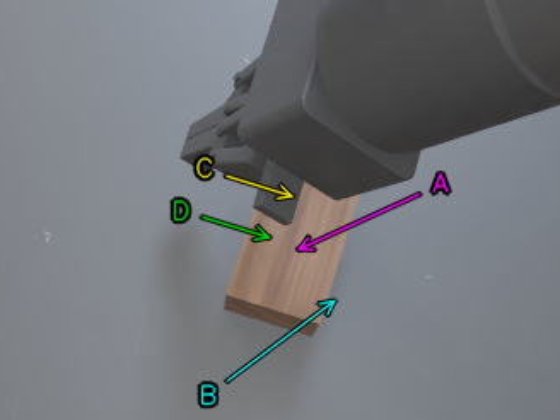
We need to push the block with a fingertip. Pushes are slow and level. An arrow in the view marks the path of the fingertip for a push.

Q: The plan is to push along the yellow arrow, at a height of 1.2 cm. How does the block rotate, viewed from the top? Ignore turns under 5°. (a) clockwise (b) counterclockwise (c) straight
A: a
